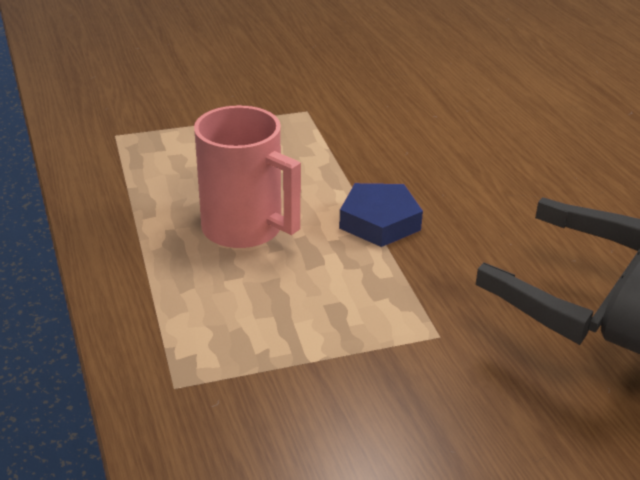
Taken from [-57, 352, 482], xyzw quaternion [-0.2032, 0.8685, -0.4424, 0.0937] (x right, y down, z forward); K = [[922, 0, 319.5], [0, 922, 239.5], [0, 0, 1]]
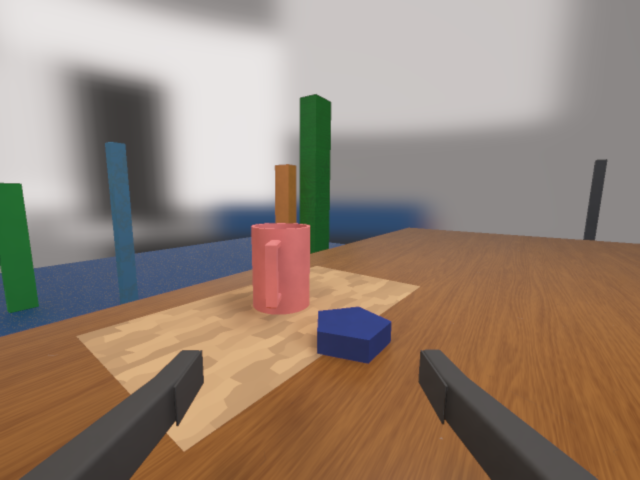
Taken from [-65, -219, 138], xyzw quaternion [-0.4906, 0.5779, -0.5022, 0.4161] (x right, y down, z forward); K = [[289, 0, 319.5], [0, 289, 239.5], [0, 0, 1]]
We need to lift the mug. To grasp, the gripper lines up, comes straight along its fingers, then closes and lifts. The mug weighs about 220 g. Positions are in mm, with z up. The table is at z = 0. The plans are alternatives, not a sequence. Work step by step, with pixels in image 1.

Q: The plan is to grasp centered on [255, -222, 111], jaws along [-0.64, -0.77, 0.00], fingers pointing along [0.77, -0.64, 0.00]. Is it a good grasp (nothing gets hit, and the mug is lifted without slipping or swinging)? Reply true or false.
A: Open fingertips: [216, 144] and [329, 121]
Their height above the table: 111 mm
Way in: clear.
Between the pads: nothing. They close 14 mm to the side of it.
Answer: false

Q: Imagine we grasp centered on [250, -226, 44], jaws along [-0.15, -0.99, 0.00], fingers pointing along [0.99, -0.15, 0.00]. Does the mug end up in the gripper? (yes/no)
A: Open fingertips: [246, 227] and [314, 175]
Their height above the table: 44 mm
Way in: clear.
The fingers overlap it by 18 mm from their tips.
Width at the pads: 11 mm
Once gripped, the pads press on it head-on.
Weight: about 220 g
Center of mass: [245, 185]
The pads can hold that.
Answer: yes

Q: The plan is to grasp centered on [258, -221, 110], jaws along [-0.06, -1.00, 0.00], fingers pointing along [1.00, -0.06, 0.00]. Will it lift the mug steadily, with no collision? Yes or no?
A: Open fingertips: [236, 159] and [299, 108]
Their height above the table: 110 mm
Way in: clear.
Between the pads: nothing. They close 14 mm to the side of it.
Answer: No

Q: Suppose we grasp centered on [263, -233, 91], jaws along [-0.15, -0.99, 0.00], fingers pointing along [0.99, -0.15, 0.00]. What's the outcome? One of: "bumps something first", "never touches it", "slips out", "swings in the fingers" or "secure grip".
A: Open fingertips: [234, 170] and [305, 122]
Their height above the table: 91 mm
Way in: clear.
The fingers overlap it by 32 mm from their tips.
Width at the pads: 11 mm
Once gripped, the pads press on it head-on.
Weight: about 220 g
Center of mass: [245, 185]
The pads can hold that.
Answer: secure grip

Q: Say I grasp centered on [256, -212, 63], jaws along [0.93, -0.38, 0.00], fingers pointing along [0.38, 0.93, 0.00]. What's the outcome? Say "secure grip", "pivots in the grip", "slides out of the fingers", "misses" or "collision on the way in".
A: Open fingertips: [231, 164] and [306, 213]
Their height above the table: 63 mm
Way in: a finger hits the mug at [267, 141].
Answer: collision on the way in
